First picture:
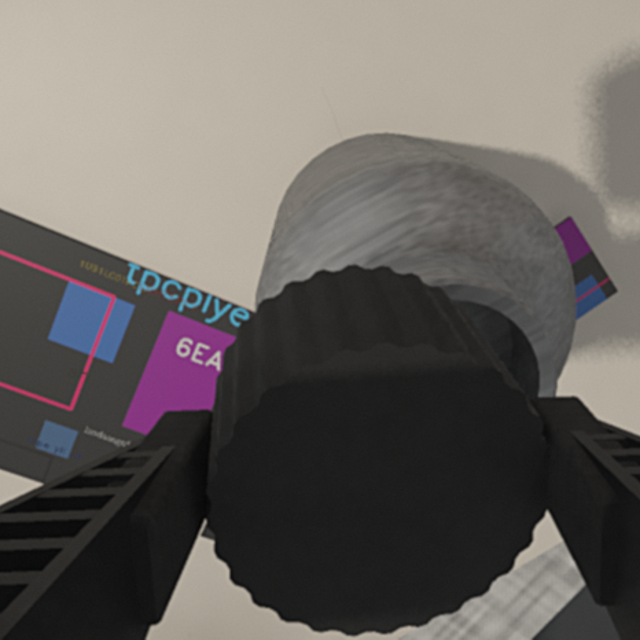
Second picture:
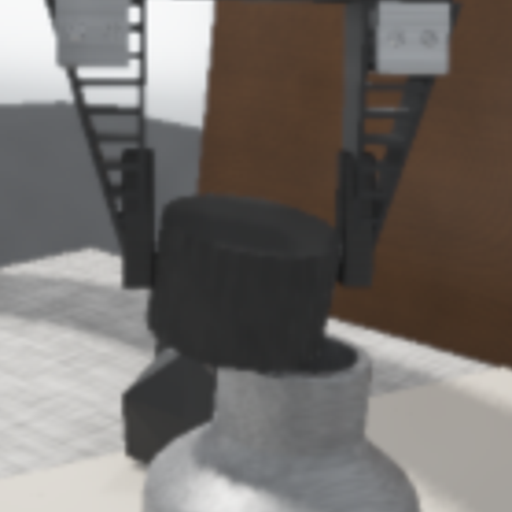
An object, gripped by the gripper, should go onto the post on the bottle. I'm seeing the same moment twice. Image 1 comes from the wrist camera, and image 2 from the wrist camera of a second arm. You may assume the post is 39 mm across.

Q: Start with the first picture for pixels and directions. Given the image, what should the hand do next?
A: Swing the object's back end 3 degrees left and 6 degrees toward the camera, pivoting on its leading end. Shift the object 0.0153 m right and 0.0057 m away from the camera. Then push it straight on.
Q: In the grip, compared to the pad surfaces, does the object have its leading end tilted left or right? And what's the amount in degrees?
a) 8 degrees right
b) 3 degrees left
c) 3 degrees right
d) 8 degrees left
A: d
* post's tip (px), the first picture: (449, 388)
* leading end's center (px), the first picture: (356, 394)
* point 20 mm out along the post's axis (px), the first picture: (474, 442)
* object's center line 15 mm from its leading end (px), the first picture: (369, 444)
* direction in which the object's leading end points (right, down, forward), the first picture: [-0.17, -0.38, 0.91]
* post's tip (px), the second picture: (297, 350)
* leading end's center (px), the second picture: (234, 331)
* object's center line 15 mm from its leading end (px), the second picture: (244, 275)
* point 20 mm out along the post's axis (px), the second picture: (304, 274)
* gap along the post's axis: 0.0038 m
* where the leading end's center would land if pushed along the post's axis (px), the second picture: (232, 345)
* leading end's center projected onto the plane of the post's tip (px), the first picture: (354, 385)
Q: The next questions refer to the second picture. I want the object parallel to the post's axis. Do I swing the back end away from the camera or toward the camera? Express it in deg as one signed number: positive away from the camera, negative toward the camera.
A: 5
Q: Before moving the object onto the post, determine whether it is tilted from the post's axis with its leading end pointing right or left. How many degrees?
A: left, 5 degrees
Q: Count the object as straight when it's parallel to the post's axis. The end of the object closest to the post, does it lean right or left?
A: It leans left.
